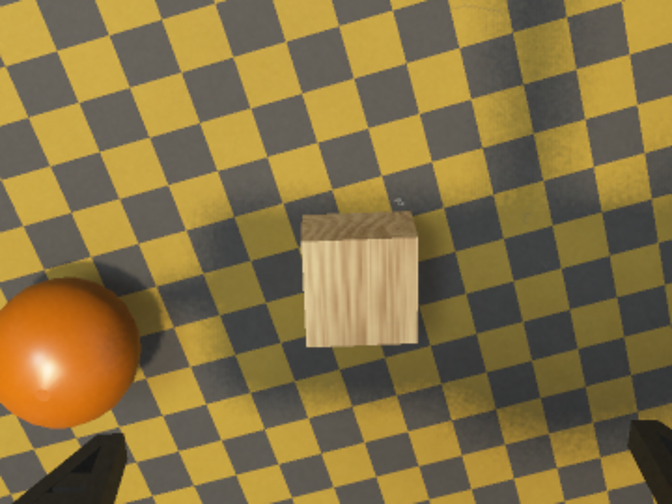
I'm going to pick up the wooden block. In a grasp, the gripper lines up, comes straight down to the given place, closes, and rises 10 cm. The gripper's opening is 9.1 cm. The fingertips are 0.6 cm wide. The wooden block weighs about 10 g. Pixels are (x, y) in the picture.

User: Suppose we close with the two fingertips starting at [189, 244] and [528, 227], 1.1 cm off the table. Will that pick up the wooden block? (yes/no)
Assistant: yes
